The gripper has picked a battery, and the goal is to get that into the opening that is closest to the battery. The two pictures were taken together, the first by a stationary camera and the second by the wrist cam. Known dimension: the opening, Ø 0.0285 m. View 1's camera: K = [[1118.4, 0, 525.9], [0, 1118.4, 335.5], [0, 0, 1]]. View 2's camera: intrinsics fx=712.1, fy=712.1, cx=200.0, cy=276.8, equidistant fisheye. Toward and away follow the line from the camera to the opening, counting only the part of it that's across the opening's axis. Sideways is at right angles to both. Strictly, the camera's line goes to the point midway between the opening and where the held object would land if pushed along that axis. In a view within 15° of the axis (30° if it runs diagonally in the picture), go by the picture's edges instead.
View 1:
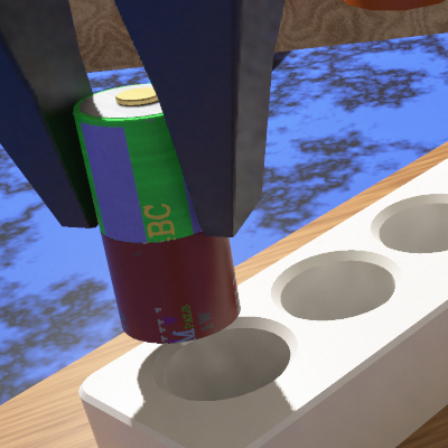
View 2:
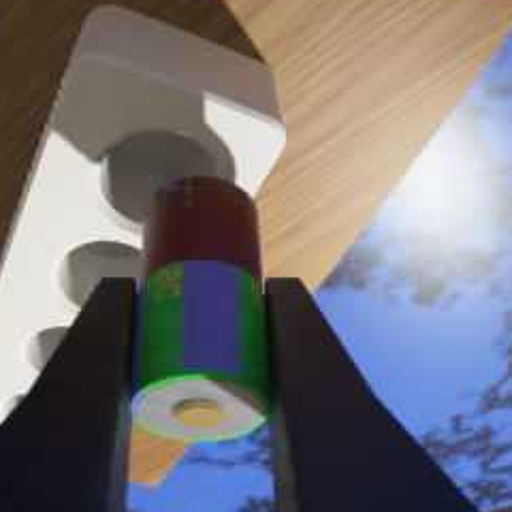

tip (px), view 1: (182, 316)
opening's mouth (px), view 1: (225, 356)
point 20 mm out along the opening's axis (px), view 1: (206, 281)
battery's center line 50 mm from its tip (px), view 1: (139, 99)
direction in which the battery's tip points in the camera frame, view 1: [0.03, 0.88, 0.48]
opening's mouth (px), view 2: (158, 186)
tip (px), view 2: (201, 216)
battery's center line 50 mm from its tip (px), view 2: (200, 412)
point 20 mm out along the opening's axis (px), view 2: (154, 242)
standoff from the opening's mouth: 8.1 mm
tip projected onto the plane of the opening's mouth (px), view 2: (201, 195)
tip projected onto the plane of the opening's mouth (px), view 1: (190, 346)
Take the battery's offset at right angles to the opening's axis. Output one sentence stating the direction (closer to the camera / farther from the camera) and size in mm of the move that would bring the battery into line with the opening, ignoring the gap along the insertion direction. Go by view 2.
Move it 2.1 mm closer to the camera.
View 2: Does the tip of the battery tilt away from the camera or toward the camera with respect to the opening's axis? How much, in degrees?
toward, 6.5°
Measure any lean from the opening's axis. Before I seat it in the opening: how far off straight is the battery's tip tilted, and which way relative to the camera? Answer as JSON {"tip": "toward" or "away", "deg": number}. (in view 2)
{"tip": "toward", "deg": 6.5}
